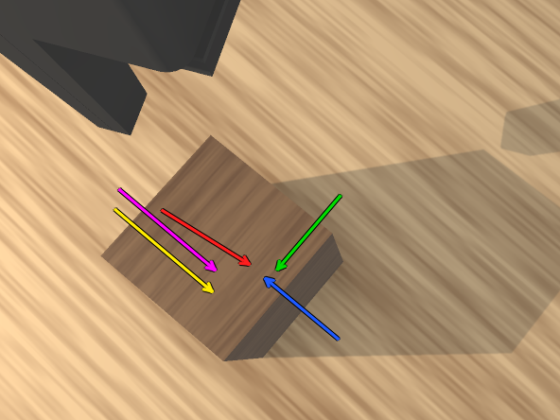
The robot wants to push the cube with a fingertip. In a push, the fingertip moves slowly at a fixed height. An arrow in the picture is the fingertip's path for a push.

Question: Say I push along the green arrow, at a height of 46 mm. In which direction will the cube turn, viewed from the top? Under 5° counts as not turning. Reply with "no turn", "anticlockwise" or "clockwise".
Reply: clockwise
